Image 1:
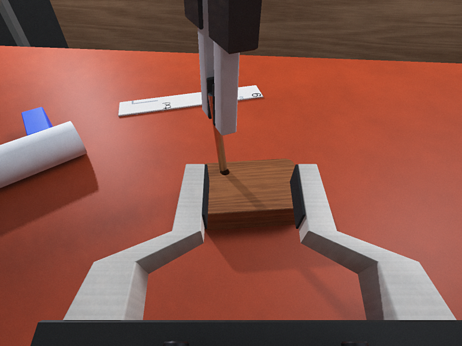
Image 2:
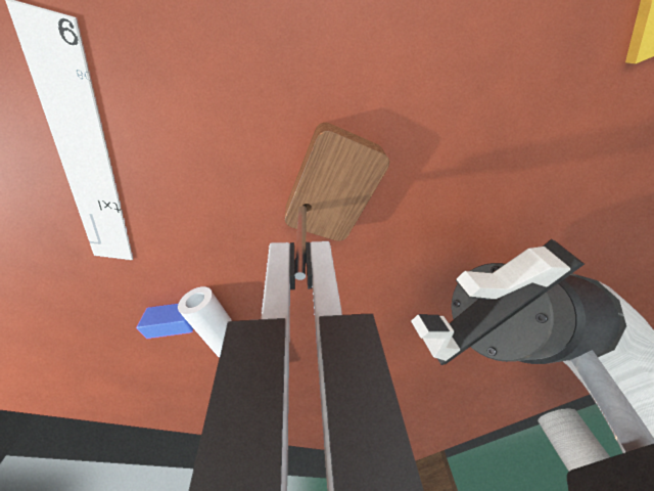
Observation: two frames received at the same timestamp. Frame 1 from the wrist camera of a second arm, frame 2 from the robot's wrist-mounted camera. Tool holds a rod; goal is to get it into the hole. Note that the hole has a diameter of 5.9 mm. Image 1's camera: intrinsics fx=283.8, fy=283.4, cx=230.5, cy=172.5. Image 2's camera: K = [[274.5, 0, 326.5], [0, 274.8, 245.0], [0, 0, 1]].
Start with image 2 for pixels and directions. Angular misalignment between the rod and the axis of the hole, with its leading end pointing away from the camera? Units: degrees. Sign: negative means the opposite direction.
-3
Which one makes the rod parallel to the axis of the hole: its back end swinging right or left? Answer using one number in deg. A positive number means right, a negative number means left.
2
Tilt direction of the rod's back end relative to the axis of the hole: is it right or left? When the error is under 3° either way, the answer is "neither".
neither
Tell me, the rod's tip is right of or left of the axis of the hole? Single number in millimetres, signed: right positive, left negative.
-2.5
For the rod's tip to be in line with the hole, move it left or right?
right
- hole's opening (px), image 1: [225, 171]
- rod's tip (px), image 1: [223, 168]
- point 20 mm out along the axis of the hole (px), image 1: [224, 148]
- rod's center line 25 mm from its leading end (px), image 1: [219, 138]
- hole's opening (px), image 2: [306, 208]
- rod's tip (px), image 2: [302, 209]
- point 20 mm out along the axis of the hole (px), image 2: [307, 226]
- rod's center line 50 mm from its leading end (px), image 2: [300, 268]
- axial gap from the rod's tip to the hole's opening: 1.2 mm
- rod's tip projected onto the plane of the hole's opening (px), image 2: [302, 208]
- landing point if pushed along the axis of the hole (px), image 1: [223, 169]
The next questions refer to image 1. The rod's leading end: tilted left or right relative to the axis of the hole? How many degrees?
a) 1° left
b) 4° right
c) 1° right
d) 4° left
b
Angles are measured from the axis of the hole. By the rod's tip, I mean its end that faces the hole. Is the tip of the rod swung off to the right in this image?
Yes.
